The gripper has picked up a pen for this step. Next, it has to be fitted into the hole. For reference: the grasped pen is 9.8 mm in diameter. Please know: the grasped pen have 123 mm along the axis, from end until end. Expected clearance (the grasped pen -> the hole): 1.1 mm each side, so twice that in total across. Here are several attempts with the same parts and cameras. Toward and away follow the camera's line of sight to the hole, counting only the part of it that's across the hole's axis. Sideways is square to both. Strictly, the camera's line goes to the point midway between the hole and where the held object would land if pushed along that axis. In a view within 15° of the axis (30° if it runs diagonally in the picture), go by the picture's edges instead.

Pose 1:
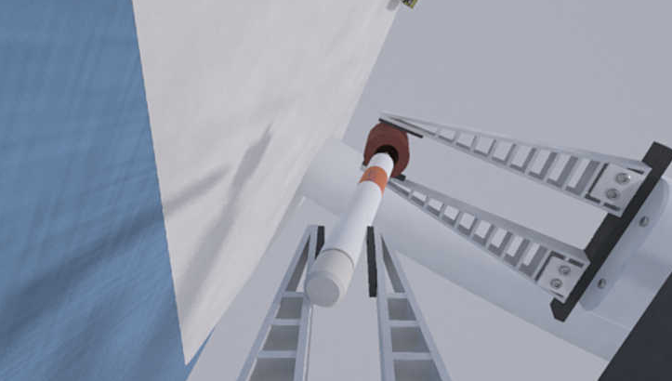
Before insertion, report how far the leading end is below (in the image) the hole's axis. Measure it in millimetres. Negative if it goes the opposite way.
-3.8
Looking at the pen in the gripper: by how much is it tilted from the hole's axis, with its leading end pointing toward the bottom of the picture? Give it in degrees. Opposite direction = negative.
0
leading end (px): (386, 153)
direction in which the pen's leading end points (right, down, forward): [0.20, -0.38, 0.90]

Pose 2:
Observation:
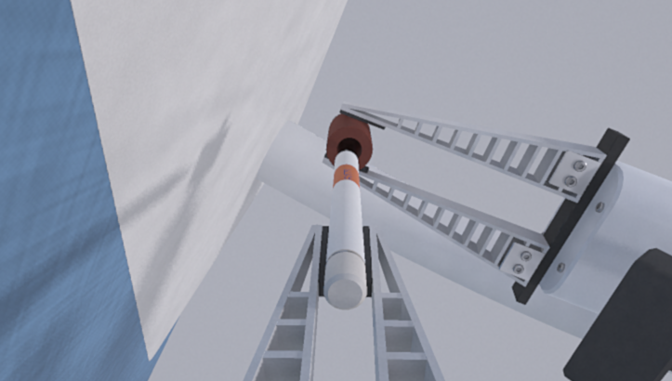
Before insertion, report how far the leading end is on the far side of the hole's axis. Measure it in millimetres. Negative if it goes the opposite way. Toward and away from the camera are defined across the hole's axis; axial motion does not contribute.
-0.7
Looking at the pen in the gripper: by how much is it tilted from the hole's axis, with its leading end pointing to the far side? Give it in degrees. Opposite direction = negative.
3
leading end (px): (346, 150)
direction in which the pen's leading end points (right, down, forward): [0.01, -0.40, 0.92]

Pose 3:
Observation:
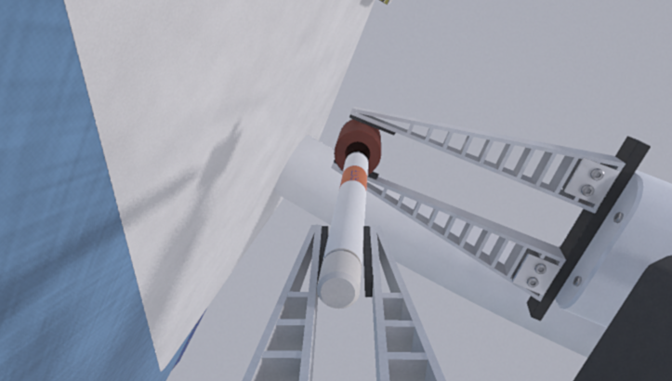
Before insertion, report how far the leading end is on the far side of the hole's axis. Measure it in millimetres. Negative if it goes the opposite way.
-0.8
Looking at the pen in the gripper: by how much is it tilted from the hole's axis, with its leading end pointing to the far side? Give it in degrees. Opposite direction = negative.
0
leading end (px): (358, 152)
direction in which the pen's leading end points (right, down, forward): [0.07, -0.39, 0.92]

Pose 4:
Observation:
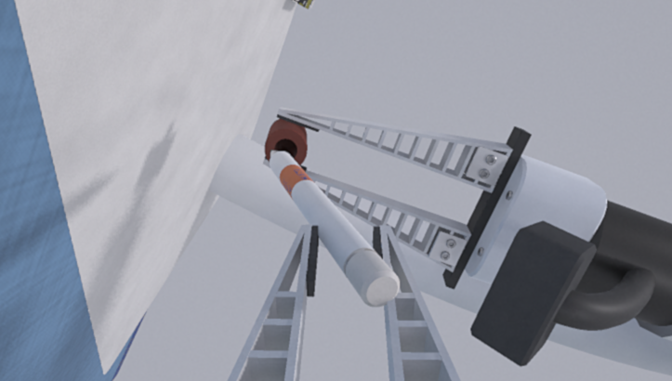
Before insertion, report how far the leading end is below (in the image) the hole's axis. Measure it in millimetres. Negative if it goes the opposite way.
-7.5
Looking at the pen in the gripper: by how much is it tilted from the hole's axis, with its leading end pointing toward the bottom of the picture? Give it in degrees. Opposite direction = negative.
-1
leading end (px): (271, 150)
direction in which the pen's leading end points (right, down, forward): [-0.33, -0.39, 0.86]

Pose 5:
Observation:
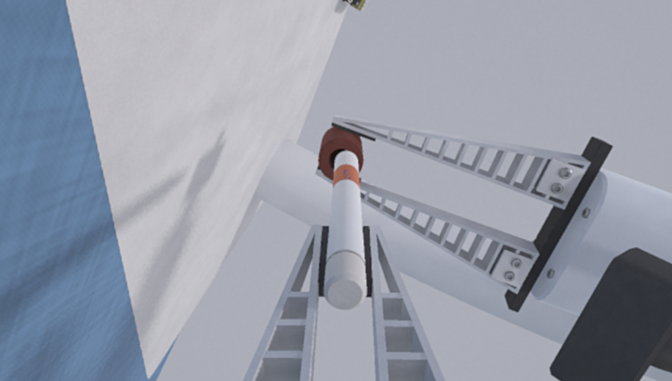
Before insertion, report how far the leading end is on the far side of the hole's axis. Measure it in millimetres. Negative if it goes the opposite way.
-7.2
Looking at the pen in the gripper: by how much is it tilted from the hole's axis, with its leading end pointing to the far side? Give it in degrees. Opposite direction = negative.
0
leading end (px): (346, 150)
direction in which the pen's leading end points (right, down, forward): [0.01, -0.40, 0.92]

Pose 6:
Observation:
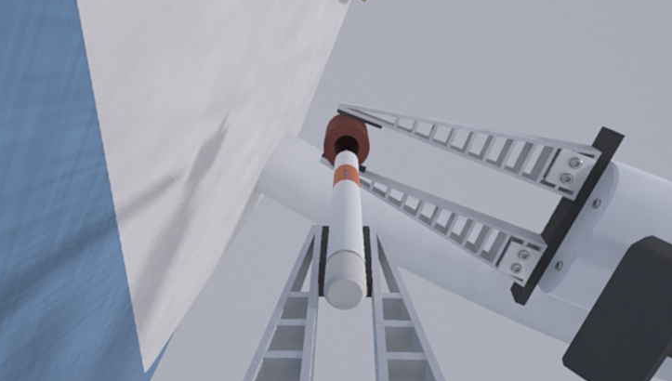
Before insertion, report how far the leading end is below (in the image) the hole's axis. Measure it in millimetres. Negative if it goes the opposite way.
0.0
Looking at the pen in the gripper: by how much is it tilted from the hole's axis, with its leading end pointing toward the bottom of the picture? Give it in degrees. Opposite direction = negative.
0
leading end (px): (346, 150)
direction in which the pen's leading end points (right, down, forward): [0.01, -0.40, 0.92]

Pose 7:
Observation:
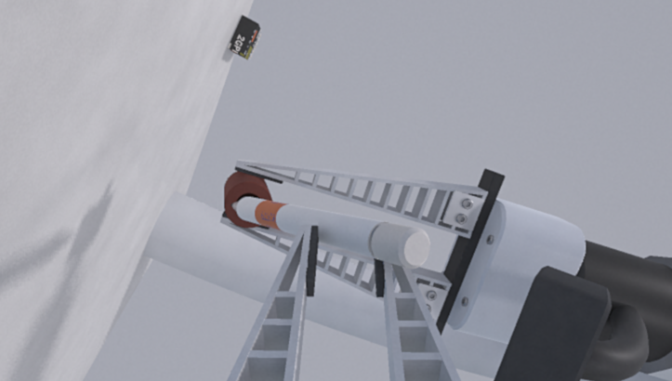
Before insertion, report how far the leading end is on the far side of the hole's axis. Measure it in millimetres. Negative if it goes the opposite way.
-1.9
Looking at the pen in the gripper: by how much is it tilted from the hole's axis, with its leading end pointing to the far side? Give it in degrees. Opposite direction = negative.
8
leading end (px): (231, 204)
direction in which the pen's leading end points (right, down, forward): [-0.54, -0.11, 0.84]

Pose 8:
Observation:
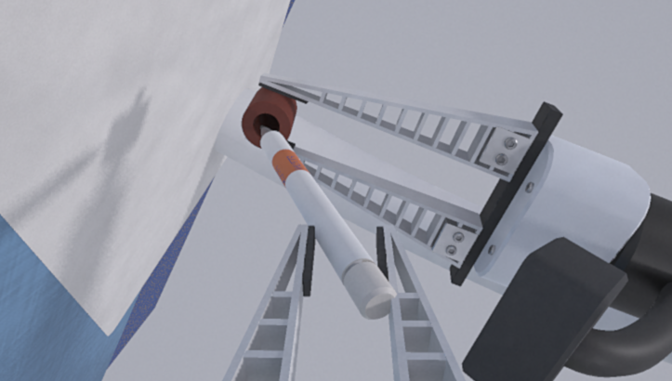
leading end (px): (261, 126)
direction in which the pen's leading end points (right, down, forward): [-0.35, -0.50, 0.79]
